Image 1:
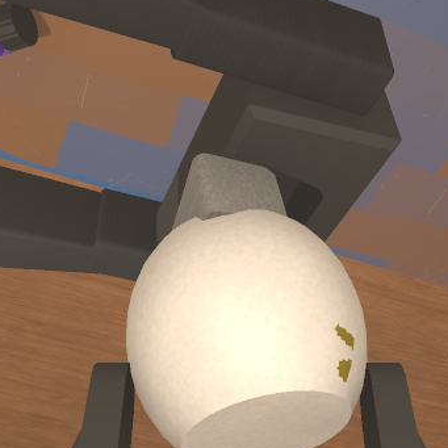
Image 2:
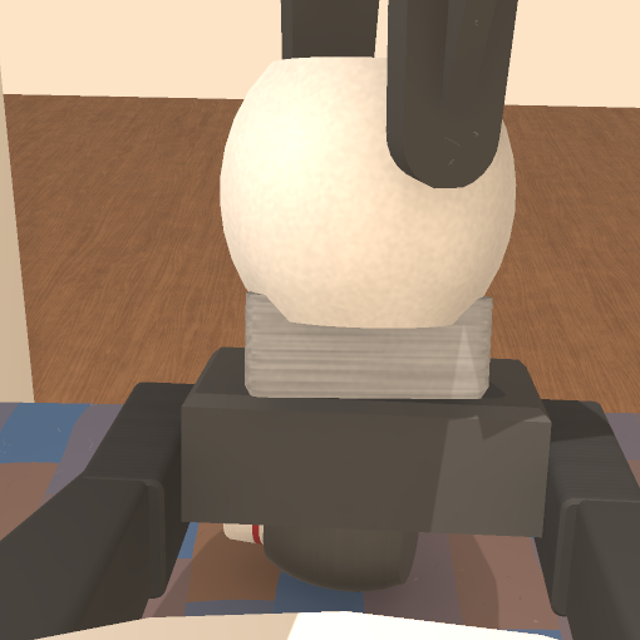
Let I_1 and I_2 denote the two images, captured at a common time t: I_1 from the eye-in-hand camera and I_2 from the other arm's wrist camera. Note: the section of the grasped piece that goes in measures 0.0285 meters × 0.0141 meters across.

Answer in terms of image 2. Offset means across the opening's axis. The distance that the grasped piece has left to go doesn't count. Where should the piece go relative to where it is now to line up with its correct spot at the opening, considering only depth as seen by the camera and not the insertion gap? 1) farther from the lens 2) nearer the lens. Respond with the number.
1
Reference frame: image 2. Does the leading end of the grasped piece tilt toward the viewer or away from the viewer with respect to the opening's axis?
Toward
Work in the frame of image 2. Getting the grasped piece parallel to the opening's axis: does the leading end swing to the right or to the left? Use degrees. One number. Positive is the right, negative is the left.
-1
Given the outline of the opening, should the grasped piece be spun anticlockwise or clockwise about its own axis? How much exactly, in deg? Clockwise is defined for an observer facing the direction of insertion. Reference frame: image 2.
8 deg clockwise
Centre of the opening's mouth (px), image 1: [259, 227]
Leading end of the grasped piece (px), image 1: [217, 211]
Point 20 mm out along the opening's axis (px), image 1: [274, 328]
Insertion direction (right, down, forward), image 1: [-0.09, -0.75, 0.65]
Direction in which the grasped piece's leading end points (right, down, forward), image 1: [-0.19, -0.76, 0.62]
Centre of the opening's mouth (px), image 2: [387, 377]
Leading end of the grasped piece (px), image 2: [362, 388]
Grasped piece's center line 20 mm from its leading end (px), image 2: [367, 221]
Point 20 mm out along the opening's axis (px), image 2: [394, 222]
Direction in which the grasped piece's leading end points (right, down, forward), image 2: [-0.03, 0.99, 0.15]
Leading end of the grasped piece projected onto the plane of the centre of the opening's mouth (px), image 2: [361, 396]
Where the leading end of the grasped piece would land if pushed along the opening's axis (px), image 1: [216, 206]
